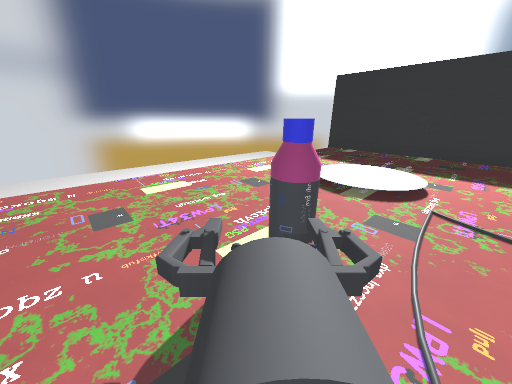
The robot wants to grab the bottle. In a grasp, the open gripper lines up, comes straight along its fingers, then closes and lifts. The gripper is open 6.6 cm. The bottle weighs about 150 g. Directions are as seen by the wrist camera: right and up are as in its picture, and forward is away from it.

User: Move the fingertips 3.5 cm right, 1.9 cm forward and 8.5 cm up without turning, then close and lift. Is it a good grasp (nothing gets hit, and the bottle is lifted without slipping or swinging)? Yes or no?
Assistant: No

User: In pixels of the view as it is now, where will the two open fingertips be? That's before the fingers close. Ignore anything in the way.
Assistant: (266, 121) and (342, 122)

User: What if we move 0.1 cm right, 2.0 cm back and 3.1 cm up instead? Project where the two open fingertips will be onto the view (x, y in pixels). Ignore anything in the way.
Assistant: (219, 182) and (315, 182)

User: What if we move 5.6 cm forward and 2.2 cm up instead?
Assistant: (230, 194) and (293, 194)
